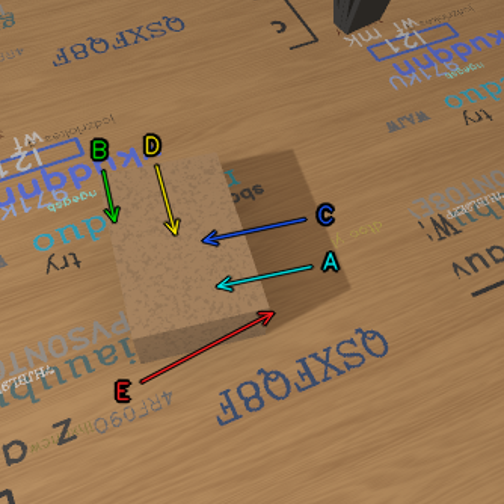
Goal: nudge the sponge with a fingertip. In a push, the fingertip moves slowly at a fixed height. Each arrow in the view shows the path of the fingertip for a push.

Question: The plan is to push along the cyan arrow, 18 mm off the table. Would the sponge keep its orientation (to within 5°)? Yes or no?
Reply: No
